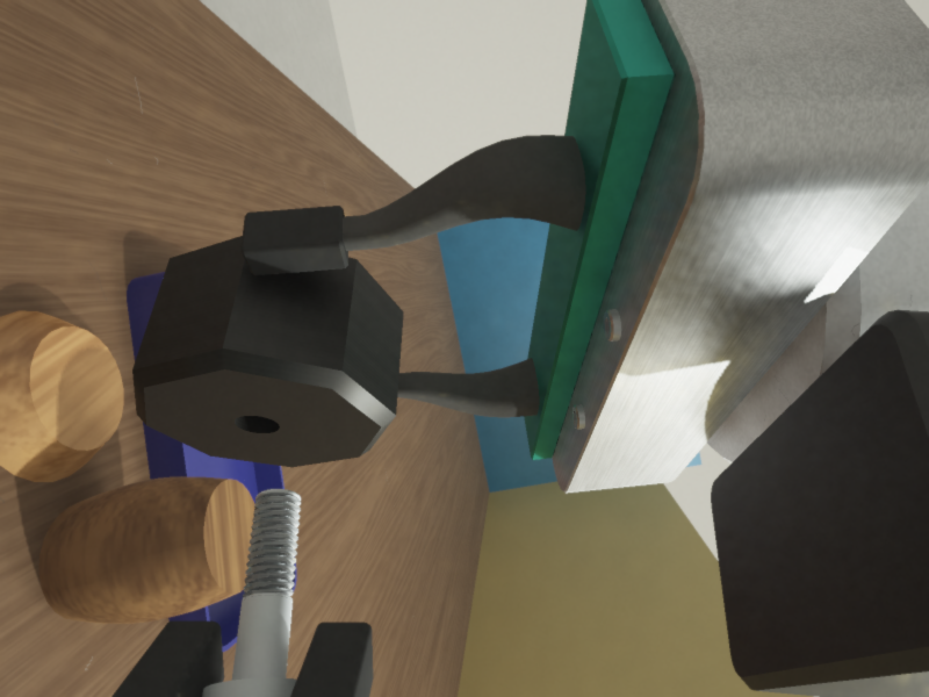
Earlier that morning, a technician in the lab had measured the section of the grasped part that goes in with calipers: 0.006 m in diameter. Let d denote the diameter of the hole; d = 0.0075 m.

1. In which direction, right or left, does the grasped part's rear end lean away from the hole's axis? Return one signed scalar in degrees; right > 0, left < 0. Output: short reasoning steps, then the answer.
Tip at [278, 497]
20 mm back along its center line: [260, 664]
If it were straight, that would be at [249, 667]
The difference has a component of 10.0 px right
At about 9.06 px/mm, that's 10.0 / 9.06 = 1.1 mm
Its rear end leans asin(1.1 / 20) = 3° that way, so its tip points left
=> +3

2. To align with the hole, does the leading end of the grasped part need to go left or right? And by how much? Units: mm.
left, 4.9 mm

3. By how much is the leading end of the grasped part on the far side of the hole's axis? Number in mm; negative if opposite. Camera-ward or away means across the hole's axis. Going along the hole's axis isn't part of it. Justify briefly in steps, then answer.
Tip at [278, 497], hole at [257, 424]
Gap along the axis ≈ 17.5 mm
Pushed straight in, it lands at [298, 381]
Its miss has a component of 49.0 px toward the camera
Scale that way ≈ 2.62 px/mm
Offset = 49.0 / 2.62 = 18.7 mm
=> -18.7

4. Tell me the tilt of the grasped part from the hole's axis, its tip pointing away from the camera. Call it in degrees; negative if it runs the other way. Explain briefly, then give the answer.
If it were straight, the grasped part would be seen about 73° from end-on
It's seen about 67° from end-on
Its rear end leans 73 - 67 = 6° toward the camera, so its tip points away from the camera
=> +6

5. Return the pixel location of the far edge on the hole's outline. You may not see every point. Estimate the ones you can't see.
[256, 432]

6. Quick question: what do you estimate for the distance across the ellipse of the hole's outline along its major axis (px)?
46 px

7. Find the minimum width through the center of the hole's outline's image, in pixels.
17 px

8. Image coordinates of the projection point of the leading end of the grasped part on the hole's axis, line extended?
[236, 528]
